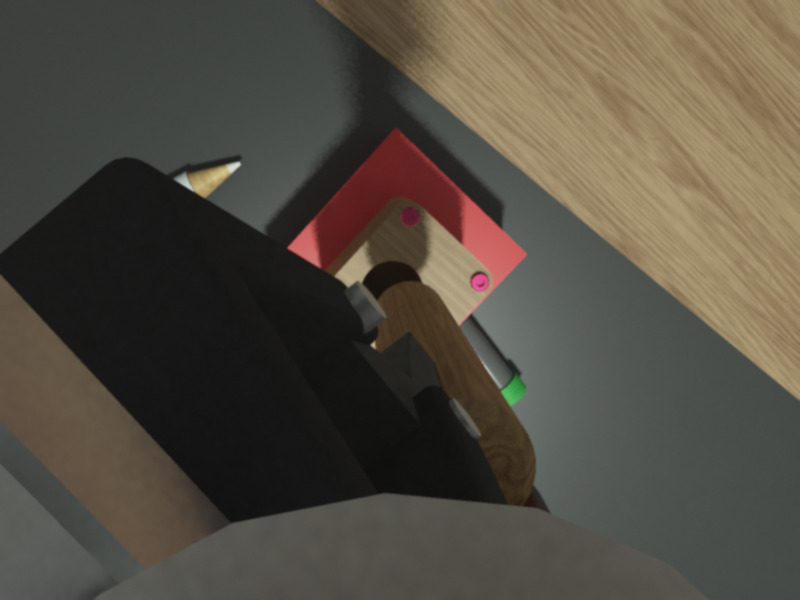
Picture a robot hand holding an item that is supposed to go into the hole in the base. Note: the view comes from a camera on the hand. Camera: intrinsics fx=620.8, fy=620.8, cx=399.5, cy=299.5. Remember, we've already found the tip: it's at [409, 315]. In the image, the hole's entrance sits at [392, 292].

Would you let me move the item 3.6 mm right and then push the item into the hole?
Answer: No. That move goes the wrong way. Move the item 3.6 mm left. Then push it straight in.
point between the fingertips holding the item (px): [441, 441]
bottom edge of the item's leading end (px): [409, 344]
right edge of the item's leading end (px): [439, 315]
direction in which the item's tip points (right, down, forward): [-0.06, -0.19, 0.98]
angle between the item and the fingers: 1°
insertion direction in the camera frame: [-0.06, -0.20, 0.98]
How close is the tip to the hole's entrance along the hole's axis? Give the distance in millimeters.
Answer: Unclear when looking along the axis: roughly 30 to 54 mm. A side view would settle it.
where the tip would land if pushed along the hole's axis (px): [401, 293]
